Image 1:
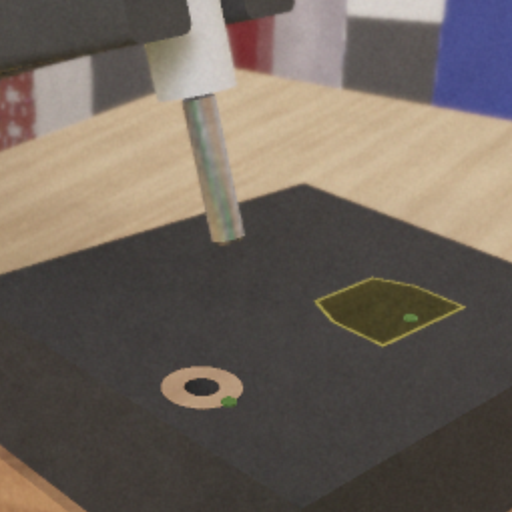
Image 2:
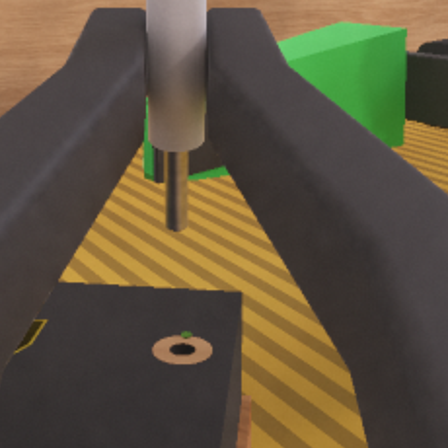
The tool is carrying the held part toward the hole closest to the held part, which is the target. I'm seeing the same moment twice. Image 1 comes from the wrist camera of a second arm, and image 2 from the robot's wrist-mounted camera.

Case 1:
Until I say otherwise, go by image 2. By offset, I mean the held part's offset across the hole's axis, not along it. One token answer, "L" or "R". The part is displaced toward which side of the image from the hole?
L
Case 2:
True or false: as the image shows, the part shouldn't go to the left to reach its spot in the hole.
True
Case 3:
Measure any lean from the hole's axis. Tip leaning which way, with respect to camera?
Away from the camera.
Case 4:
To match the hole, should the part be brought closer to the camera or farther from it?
Closer
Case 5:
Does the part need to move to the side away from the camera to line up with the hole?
No
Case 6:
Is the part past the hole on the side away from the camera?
Yes
